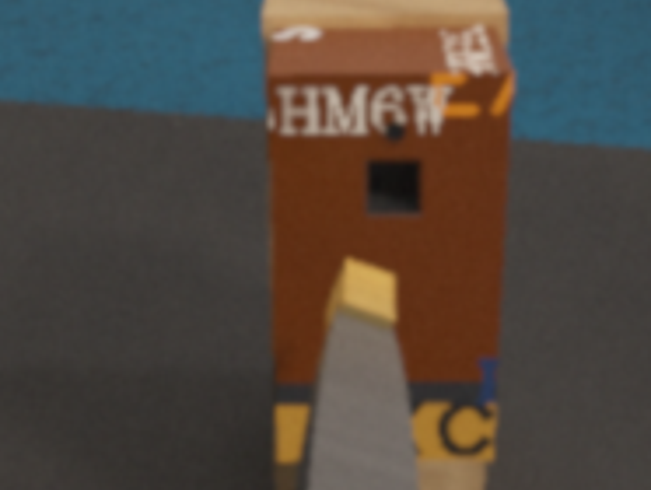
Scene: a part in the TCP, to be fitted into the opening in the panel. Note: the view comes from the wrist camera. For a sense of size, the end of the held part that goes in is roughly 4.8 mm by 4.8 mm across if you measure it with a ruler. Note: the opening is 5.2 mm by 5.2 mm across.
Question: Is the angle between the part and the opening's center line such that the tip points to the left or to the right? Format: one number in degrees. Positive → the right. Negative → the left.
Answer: 1.7
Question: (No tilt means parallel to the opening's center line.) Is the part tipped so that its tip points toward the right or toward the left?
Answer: Its tip points toward the right.
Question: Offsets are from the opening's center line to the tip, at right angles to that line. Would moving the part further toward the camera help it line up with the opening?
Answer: Yes
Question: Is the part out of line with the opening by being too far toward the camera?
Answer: No
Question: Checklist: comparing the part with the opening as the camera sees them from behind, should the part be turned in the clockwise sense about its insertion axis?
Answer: No
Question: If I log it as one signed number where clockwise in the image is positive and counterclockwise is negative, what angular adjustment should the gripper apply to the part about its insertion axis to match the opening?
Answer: -20.7°
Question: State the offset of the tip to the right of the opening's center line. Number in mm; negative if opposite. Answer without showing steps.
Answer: -3.9
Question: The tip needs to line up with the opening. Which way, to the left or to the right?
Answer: Right
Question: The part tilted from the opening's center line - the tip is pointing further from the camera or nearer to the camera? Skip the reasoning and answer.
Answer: Nearer
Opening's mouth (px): [394, 187]
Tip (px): [361, 288]
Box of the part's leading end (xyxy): [328, 257, 394, 318]
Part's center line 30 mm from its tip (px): [357, 453]
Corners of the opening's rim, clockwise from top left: [367, 161], [421, 160], [419, 213], [367, 213]
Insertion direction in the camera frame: [0.01, -0.54, 0.84]
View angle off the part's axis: 25.4°
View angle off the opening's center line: 17.2°
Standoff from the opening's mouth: 12.6 mm
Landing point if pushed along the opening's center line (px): [359, 243]
